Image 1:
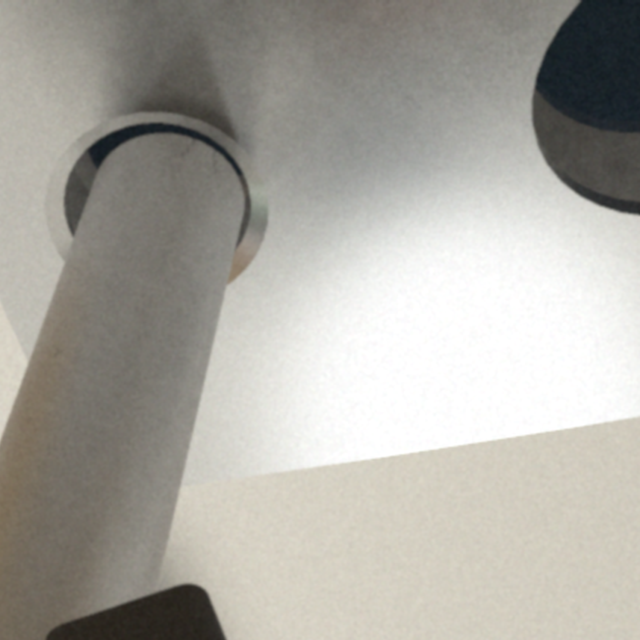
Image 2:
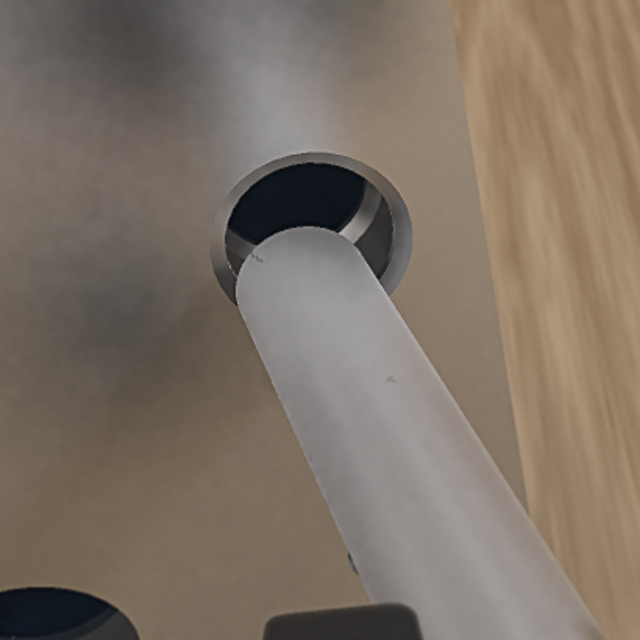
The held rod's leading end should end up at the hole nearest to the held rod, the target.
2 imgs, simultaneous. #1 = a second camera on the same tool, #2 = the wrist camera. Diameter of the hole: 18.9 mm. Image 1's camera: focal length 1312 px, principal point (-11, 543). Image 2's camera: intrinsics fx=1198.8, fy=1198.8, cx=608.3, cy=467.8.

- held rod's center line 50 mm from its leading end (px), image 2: (460, 577)
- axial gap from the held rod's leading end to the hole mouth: 3 mm
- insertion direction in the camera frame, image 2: [-0.36, -0.61, 0.71]
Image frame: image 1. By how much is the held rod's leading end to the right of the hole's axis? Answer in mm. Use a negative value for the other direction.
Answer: 1
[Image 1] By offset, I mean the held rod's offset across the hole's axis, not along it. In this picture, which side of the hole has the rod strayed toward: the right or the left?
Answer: It has strayed toward the right.
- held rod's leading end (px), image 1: (167, 201)
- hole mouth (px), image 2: (314, 246)
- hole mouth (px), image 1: (154, 214)
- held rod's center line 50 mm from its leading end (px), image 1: (52, 593)
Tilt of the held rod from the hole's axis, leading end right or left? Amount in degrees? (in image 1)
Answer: right, 4.0°
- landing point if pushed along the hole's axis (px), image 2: (298, 273)
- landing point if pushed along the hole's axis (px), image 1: (170, 184)
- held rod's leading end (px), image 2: (303, 287)
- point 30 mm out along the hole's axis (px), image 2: (374, 400)
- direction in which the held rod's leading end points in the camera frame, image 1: [0.25, -0.74, 0.63]
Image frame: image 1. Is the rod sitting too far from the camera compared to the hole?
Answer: No
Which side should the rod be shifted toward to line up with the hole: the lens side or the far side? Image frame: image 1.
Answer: the far side
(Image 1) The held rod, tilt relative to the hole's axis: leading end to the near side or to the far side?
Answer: near side
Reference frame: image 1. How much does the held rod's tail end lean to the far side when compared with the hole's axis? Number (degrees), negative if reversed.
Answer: 2.4
